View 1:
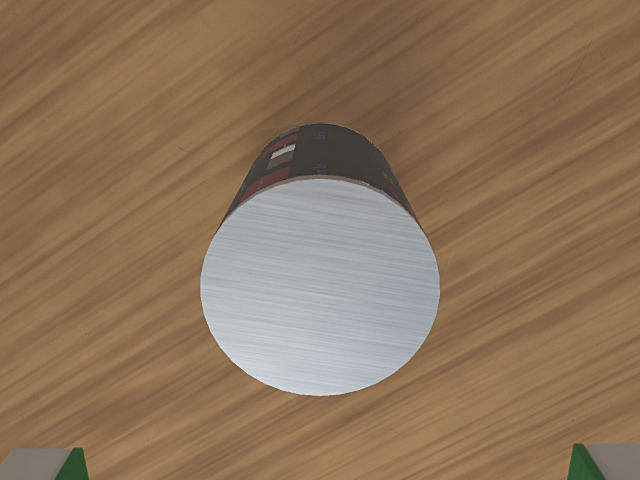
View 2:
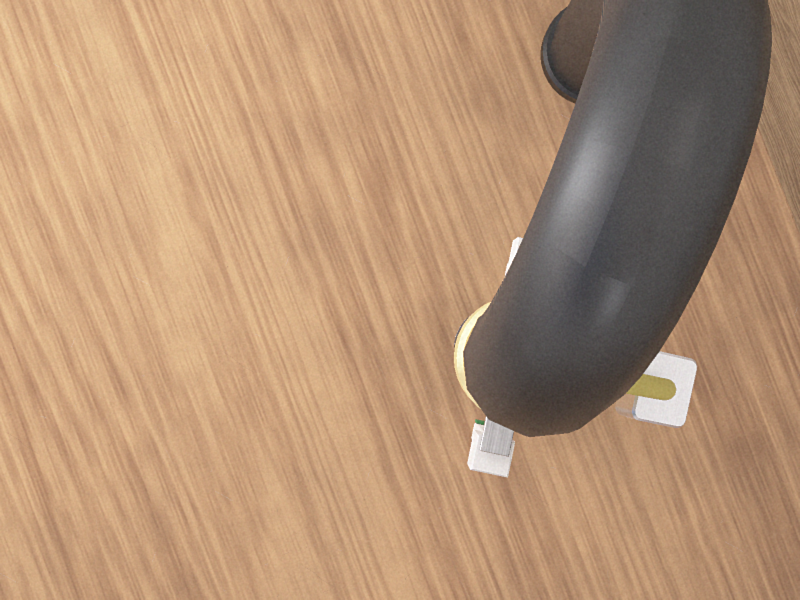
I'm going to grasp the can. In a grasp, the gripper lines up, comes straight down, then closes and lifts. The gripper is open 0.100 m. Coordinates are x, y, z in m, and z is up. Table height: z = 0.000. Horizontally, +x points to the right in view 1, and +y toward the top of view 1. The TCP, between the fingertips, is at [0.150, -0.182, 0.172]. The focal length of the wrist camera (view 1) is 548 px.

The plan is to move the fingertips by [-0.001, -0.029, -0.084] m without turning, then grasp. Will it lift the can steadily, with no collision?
No

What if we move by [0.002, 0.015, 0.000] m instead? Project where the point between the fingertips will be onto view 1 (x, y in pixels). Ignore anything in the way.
[336, 417]

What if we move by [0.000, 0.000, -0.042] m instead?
[326, 363]

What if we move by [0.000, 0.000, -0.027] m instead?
[326, 395]

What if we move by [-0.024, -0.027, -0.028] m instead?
[238, 475]
